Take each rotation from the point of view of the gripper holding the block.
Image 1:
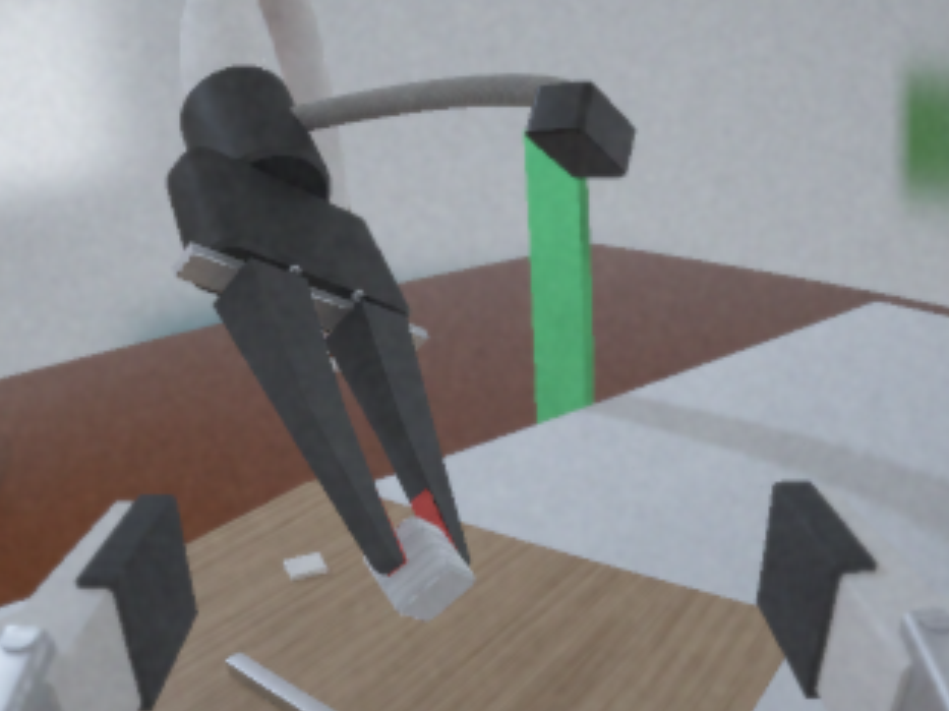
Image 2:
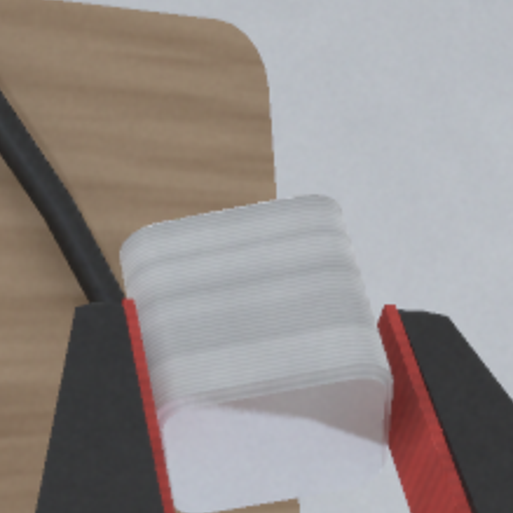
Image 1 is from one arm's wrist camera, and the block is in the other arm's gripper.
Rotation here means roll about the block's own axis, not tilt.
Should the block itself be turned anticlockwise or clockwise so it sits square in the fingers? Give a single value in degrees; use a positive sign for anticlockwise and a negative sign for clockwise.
-16
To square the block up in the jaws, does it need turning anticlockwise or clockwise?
Clockwise
